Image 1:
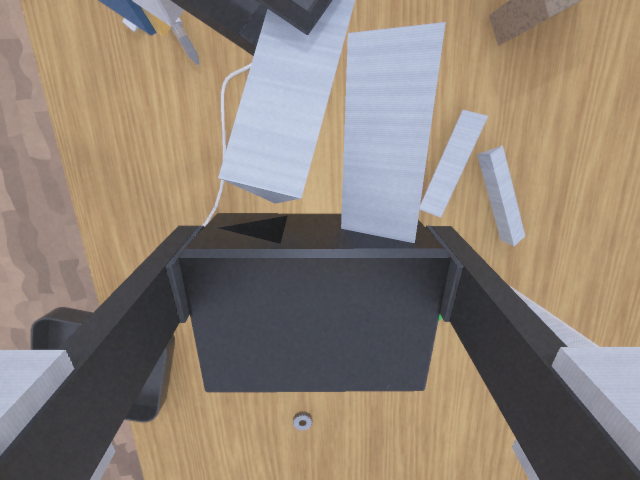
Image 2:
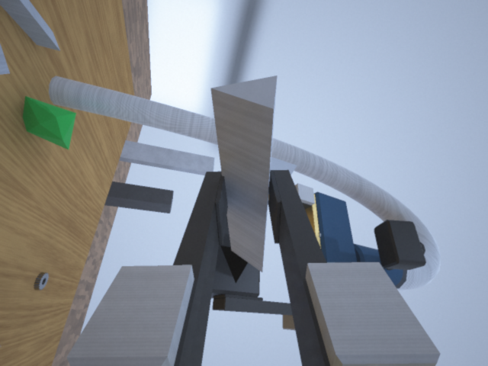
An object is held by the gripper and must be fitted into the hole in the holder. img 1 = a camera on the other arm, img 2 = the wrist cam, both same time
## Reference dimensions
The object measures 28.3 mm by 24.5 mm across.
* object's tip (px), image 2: (253, 252)
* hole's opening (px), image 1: (262, 228)
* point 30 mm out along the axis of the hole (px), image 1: (256, 147)
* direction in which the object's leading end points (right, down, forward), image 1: [-0.25, 0.96, -0.07]
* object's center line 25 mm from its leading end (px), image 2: (253, 234)
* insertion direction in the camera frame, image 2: [-0.42, 0.43, 0.80]
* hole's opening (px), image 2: (237, 259)
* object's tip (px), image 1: (265, 194)
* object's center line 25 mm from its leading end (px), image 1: (284, 126)
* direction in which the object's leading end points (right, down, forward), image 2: [0.03, 0.70, 0.71]
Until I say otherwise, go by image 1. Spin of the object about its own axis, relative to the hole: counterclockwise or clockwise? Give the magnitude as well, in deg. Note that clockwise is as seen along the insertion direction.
21.8° counterclockwise
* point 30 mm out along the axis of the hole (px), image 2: (254, 251)
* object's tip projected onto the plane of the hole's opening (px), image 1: (267, 233)
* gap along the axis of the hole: 15 mm
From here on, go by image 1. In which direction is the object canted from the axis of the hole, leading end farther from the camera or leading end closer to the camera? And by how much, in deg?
24.4° closer
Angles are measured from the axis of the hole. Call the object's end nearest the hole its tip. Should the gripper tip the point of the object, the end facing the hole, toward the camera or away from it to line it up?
Away from it
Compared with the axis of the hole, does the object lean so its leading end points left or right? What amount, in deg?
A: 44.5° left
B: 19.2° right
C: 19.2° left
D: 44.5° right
C
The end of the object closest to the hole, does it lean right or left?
It leans left.
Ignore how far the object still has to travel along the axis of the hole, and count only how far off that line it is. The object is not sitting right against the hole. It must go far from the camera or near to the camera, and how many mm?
Far from the camera, by 7 mm.
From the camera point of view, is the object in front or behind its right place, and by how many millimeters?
In front, 7 mm
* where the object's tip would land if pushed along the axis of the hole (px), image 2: (244, 256)
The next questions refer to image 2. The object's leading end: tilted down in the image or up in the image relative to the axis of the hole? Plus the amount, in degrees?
25.7° down
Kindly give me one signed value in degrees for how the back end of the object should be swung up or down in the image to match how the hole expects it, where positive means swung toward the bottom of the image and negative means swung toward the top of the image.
+25.7°
